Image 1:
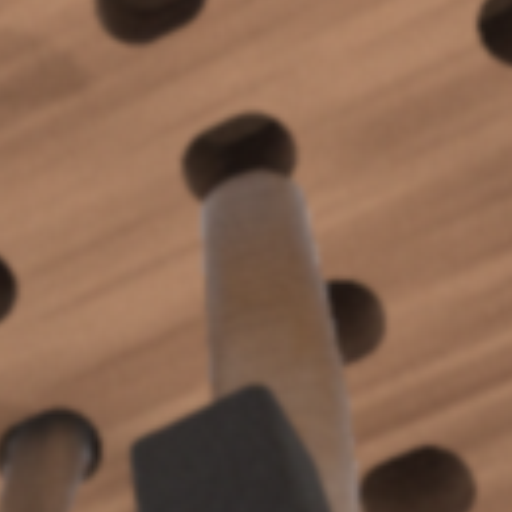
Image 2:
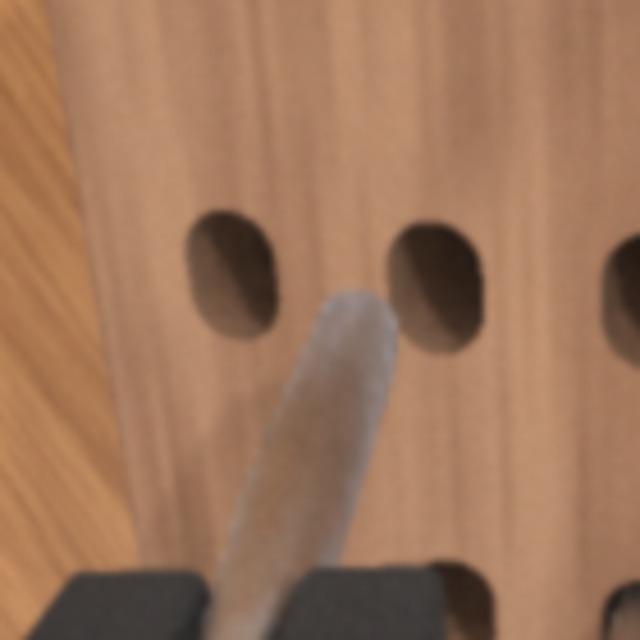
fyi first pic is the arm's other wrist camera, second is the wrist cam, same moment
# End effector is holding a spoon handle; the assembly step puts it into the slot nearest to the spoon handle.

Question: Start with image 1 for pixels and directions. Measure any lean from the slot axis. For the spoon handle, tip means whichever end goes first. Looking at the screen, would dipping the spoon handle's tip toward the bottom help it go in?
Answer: Yes
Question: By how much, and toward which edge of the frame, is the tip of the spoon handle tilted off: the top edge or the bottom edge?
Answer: 13.4° toward the top edge
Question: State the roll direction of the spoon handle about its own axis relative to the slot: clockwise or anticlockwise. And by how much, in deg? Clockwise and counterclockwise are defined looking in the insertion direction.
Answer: clockwise, 8.4 degrees
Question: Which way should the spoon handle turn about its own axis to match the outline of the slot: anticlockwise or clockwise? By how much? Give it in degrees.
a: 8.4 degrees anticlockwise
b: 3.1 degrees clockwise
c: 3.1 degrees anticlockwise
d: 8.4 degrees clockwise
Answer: a
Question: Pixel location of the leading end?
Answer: (250, 191)
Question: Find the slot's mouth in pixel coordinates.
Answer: (238, 161)
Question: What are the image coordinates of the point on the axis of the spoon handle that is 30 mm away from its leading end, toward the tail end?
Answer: (274, 364)
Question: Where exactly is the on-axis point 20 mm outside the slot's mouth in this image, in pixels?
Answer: (244, 208)
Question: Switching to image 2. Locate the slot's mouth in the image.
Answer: (435, 289)
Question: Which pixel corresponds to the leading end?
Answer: (363, 329)
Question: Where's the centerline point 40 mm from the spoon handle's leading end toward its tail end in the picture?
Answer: (283, 550)
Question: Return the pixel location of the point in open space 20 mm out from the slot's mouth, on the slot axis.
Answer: (368, 349)
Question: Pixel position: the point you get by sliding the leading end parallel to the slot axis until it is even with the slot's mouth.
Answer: (425, 276)
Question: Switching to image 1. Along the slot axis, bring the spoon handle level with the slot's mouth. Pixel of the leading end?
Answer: (244, 149)
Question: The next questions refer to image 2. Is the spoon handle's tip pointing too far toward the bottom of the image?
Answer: No
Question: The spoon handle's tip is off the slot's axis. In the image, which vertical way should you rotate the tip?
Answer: Down
